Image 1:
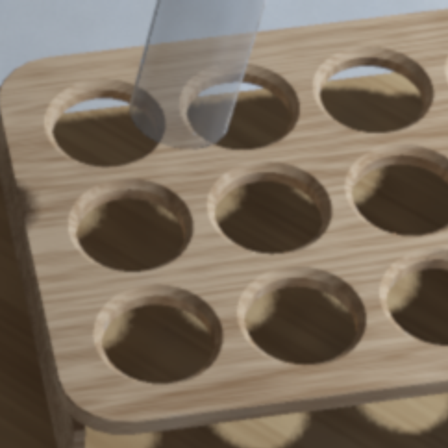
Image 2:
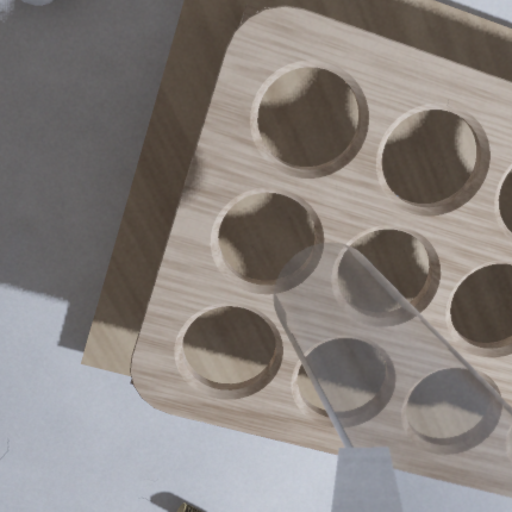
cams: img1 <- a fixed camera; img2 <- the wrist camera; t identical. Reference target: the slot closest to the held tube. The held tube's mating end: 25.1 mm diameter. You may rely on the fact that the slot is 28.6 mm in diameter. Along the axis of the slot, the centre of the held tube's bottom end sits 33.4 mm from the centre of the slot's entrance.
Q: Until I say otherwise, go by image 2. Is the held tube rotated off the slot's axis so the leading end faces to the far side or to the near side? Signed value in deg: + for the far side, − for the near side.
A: -2

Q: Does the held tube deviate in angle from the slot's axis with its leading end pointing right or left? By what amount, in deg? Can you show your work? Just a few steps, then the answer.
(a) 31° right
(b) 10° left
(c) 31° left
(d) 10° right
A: Leading end at (323, 290)
50 mm back along its center line: (415, 417)
If it were straight, that would be at (361, 421)
The difference has a component of 54.3 px right
At about 6.09 px/mm, that's 54.3 / 6.09 = 8.9 mm
Its rear end leans asin(8.9 / 50) = 10° that way, so its leading end points left
Answer: b

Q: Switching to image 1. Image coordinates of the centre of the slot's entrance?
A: (130, 225)

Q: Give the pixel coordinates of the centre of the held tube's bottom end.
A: (177, 117)

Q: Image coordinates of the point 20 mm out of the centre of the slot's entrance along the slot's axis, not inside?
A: (134, 172)

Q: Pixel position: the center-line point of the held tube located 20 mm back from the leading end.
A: (195, 55)

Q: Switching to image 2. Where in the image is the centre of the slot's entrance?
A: (267, 242)

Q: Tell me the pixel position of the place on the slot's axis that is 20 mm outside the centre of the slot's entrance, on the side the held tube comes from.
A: (270, 270)

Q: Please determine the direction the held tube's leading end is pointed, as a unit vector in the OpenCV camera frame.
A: [-0.25, -0.27, 0.93]

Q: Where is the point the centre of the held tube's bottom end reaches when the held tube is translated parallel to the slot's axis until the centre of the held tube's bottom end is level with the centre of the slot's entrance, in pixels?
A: (309, 240)

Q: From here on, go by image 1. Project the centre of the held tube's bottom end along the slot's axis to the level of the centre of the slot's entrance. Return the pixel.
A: (170, 208)

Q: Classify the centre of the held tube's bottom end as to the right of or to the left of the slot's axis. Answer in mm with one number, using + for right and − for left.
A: 10.0

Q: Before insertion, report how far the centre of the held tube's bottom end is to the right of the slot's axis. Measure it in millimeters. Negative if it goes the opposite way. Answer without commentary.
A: 10.0
